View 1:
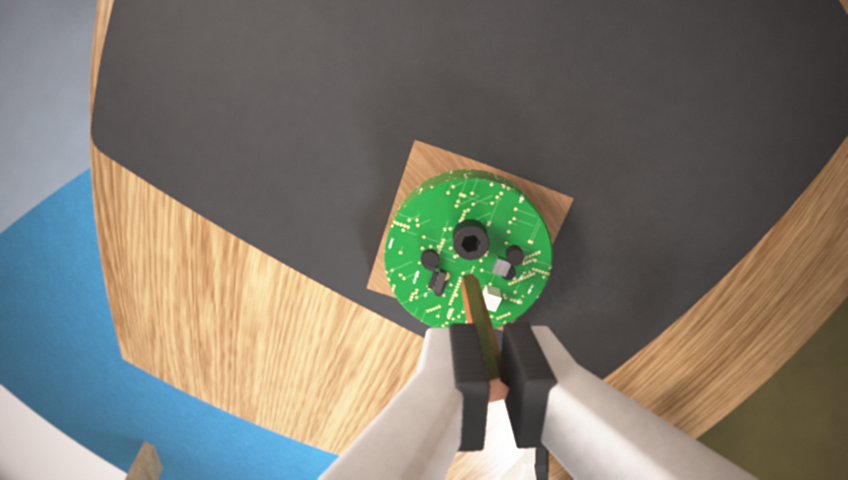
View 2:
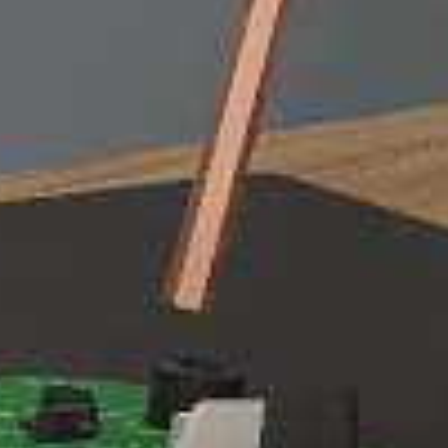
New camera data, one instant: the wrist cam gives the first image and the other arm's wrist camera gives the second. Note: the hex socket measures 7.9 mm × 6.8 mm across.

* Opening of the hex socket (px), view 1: (471, 244)
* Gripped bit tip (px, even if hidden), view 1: (469, 281)
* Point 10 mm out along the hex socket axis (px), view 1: (472, 254)
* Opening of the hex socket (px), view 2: (202, 365)
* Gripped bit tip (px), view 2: (185, 309)
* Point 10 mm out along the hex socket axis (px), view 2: (214, 302)
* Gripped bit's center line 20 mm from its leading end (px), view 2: (220, 178)
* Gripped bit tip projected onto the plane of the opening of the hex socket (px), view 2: (172, 375)
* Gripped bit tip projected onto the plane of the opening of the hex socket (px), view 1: (468, 270)
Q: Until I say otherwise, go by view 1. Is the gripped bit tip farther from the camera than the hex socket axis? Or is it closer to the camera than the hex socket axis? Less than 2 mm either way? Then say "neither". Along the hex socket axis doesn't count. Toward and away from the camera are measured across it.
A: Farther
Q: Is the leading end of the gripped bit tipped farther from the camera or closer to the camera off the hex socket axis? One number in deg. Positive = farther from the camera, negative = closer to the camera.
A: +7
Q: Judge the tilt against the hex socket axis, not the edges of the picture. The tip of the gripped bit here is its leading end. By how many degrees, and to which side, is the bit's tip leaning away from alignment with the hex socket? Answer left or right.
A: 3 degrees, left
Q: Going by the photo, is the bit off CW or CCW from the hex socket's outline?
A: It's off 6° CCW.
